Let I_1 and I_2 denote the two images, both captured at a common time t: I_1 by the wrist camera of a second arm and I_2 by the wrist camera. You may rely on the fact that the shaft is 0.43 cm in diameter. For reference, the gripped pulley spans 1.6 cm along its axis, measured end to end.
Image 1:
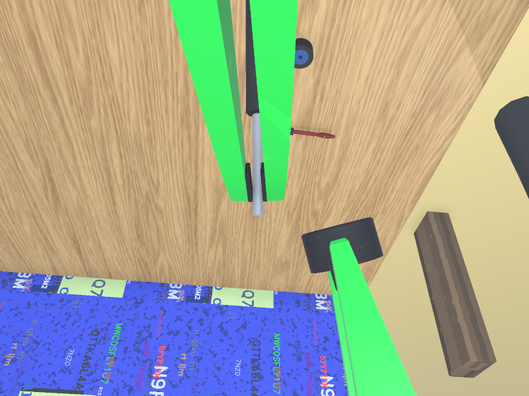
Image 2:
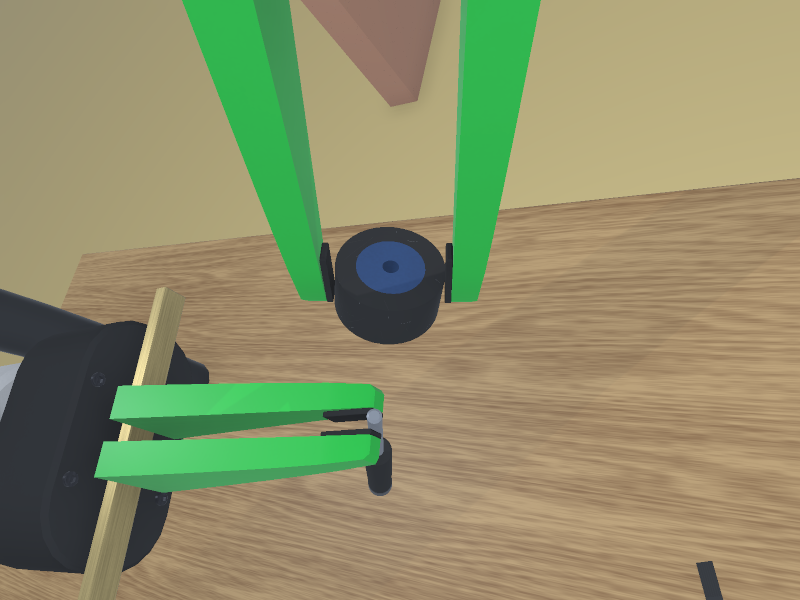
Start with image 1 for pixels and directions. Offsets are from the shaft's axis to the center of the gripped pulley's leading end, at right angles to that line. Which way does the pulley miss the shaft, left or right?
right
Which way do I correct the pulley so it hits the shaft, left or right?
left
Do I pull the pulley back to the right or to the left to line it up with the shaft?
left
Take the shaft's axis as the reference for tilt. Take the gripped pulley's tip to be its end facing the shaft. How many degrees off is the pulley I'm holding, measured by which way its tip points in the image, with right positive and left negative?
-13.5°
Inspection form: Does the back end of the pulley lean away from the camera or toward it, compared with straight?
The back end leans 3.6° away from the camera.
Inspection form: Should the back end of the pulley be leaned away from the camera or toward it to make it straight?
The back end should be leaned 3.6° toward the camera.
